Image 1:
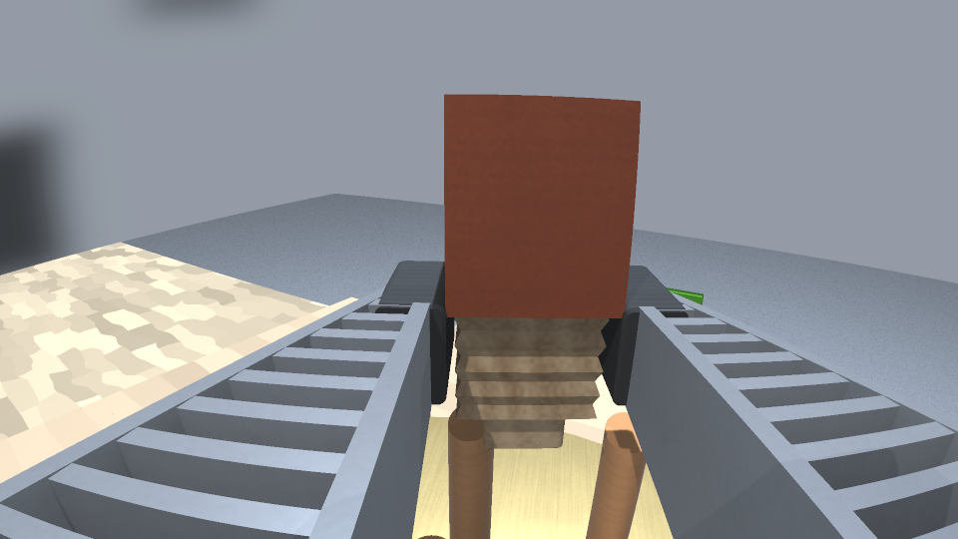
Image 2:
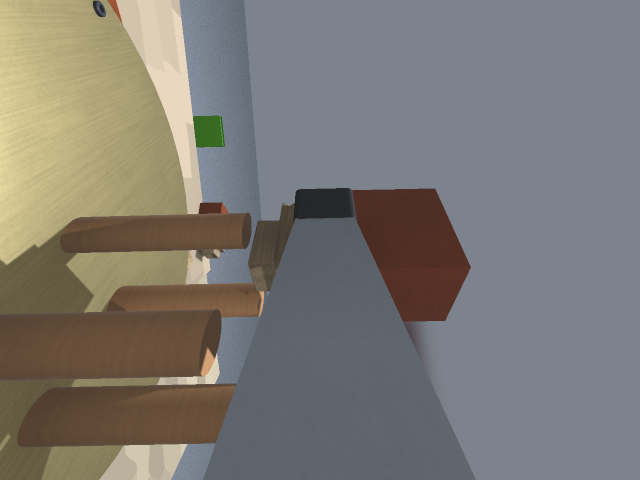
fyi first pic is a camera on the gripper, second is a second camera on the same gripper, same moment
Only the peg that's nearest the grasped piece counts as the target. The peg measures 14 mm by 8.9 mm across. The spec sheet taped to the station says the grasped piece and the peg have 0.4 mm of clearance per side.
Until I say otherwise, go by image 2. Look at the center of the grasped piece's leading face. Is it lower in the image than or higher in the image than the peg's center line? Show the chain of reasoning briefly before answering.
Leading end at (257, 255), peg at (247, 230)
Gap along the axis ≈ 1.7 mm
Pushed straight on, it lands at (251, 255)
Its miss has a component of 25.3 px down in the image
Scale that way ≈ 3.26 px/mm
Offset = 25.3 / 3.26 = 7.8 mm
Answer: Lower
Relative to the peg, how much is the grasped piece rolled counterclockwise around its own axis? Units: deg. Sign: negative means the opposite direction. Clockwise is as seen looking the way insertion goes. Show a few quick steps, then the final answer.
Across its leading end, its midline runs from (252, 279) to (261, 234)
Matched to the peg, that would run from (251, 276) to (261, 237)
So it's rolled about 8° counterclockwise
Answer: 8
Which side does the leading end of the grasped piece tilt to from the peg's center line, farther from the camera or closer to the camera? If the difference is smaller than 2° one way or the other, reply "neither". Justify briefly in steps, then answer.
Leading end at (257, 255)
50 mm back along its center line: (416, 252)
If it were straight, that would be at (415, 251)
The difference has a component of 1.0 px closer to the camera
At about 0.99 px/mm, that's 1.0 / 0.99 = 1.0 mm
Its rear end leans asin(1.0 / 50) = 1° that way, so its leading end points farther from the camera
Answer: neither
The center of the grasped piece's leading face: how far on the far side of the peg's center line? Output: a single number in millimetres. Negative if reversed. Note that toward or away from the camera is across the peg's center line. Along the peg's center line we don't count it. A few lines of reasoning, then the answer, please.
Image 2: leading end at (257, 255), peg at (247, 230)
Image 1: leading end at (520, 419), peg at (471, 420)
Let g be the gap along the axis, d the offset away from image 2's camera, and s the offset downward in image 2
s ≈ 7.8 mm
In image 2 it looks 2.8 mm out along the axis: 0.97 g + 0.24 d - 0.01 s = 2.8
In image 1 it looks 9.0 mm across the axis (right is positive): 0.71 d + 0.7 s = 9.0
Solving: g = 1.7 mm, d = 5.0 mm
Answer: 5.0
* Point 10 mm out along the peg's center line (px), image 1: (472, 374)
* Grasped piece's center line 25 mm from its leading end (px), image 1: (526, 293)
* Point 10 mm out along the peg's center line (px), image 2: (280, 229)
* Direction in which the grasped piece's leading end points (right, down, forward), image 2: [-1.00, 0.02, 0.03]
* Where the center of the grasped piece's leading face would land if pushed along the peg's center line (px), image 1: (519, 426)
